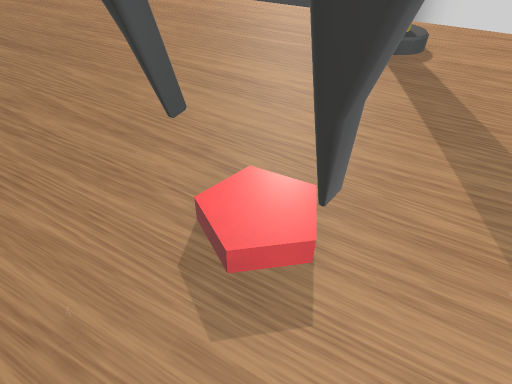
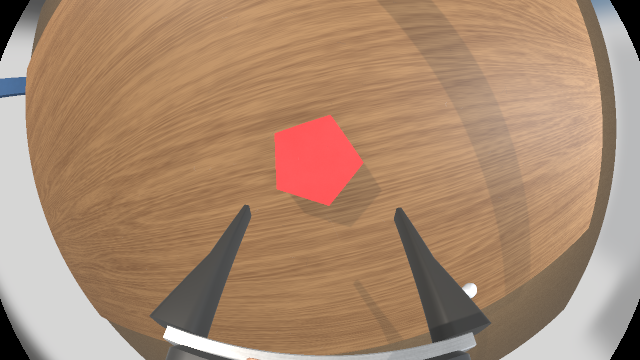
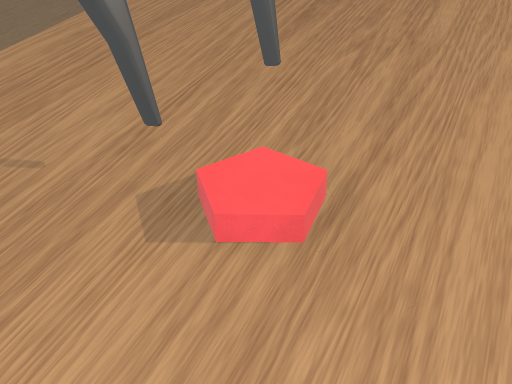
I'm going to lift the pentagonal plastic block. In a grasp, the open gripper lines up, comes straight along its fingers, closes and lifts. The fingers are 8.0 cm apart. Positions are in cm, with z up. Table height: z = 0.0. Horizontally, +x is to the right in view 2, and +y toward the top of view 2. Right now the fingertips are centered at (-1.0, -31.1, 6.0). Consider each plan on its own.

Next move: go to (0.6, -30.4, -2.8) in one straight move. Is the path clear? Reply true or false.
false

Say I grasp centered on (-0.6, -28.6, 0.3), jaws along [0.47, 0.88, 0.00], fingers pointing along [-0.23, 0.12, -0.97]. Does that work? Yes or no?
Yes

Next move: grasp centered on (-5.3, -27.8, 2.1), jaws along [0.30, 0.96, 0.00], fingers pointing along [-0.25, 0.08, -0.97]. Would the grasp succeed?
No

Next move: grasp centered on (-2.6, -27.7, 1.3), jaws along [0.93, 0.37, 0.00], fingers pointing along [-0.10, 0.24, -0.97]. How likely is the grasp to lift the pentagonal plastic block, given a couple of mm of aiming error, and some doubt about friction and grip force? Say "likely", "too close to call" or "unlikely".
likely

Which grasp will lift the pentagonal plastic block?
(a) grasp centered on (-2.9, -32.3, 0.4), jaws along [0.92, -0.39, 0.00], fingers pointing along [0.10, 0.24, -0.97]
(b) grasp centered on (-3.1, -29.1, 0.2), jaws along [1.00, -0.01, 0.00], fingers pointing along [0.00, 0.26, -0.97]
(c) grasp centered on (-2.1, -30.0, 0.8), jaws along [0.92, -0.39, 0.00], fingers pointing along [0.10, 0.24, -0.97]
(c)

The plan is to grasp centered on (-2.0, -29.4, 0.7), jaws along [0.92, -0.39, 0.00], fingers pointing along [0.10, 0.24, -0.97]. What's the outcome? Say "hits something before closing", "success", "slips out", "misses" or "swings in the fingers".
success

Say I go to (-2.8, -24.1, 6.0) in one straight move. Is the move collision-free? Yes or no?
Yes

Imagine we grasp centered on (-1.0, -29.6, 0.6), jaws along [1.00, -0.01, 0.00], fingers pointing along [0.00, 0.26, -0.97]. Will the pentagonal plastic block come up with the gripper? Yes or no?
Yes

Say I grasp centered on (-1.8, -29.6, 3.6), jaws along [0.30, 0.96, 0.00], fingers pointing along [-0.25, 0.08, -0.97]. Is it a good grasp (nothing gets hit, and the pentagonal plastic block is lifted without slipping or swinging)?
No

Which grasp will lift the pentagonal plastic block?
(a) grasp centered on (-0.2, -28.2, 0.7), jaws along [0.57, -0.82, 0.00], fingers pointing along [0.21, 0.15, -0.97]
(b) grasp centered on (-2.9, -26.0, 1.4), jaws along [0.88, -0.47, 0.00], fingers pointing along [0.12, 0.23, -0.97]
(a)
